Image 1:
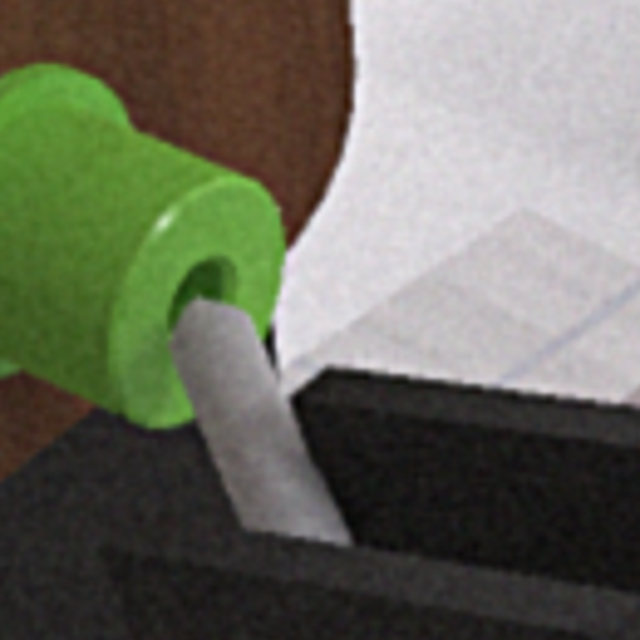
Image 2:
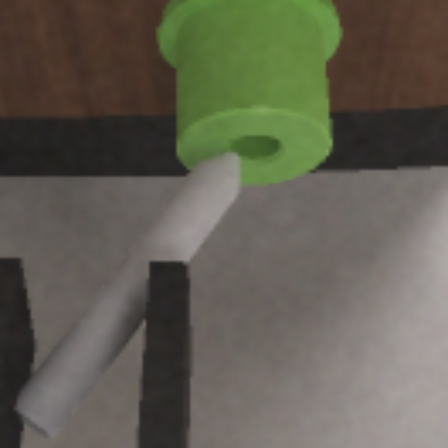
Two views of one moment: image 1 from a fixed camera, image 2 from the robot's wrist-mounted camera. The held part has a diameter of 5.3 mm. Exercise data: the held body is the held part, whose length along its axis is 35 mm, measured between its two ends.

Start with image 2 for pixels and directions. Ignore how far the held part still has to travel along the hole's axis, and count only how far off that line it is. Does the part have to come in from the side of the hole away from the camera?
No

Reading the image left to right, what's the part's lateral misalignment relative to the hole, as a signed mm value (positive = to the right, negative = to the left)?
-2.1 mm

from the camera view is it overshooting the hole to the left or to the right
to the left

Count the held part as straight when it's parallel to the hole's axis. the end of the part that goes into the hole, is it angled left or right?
right

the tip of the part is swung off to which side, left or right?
right
